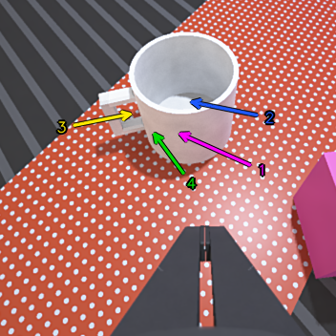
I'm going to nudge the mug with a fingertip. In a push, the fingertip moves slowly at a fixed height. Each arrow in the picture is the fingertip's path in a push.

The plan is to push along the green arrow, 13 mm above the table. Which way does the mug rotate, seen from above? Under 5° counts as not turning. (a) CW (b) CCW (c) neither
a
